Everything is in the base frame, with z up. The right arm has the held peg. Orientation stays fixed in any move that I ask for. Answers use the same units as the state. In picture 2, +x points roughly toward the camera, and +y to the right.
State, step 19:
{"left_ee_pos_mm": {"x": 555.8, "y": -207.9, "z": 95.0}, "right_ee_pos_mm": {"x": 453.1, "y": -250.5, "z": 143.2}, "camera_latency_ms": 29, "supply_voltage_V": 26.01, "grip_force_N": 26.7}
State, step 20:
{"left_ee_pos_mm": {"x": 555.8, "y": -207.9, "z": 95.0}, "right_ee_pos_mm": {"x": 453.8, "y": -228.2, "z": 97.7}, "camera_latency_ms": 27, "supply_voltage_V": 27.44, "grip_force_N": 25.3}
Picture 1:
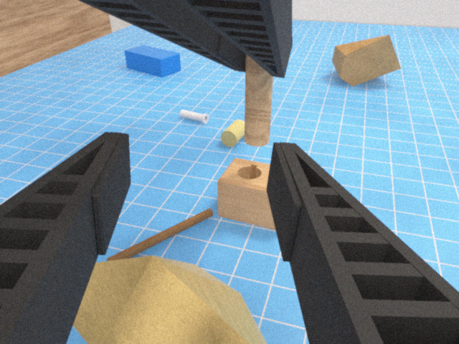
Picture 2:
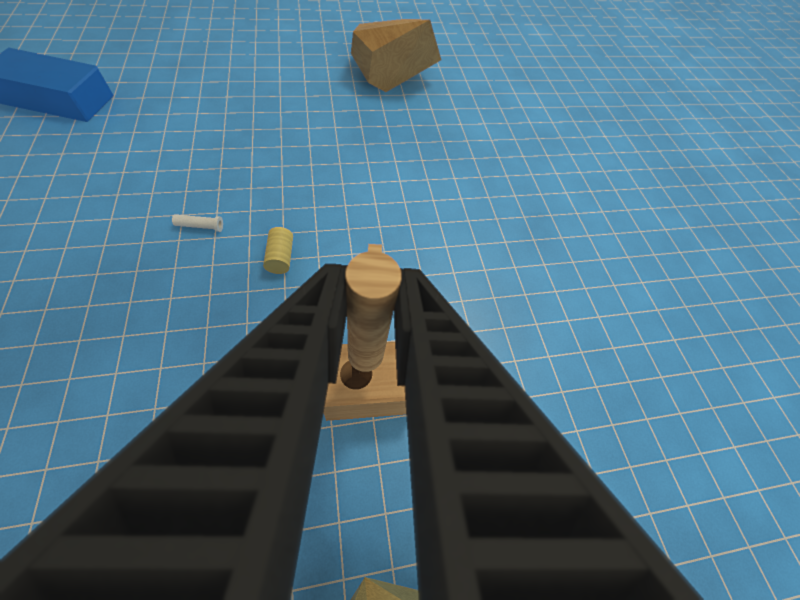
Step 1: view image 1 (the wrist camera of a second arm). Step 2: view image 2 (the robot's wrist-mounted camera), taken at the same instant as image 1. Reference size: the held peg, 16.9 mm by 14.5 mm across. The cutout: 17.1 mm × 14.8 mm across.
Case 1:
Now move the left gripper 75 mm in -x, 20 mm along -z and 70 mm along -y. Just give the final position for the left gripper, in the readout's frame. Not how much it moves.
{"x": 480.8, "y": -277.9, "z": 75.0}
